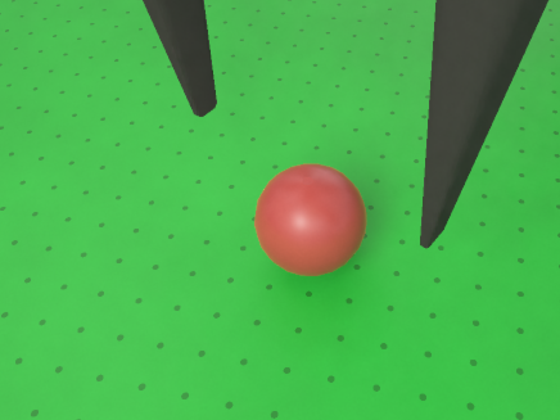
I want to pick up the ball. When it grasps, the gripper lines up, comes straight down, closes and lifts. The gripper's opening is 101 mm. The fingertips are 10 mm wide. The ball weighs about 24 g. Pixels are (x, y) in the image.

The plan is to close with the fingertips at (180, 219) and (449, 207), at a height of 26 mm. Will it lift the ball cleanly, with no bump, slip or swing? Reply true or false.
true
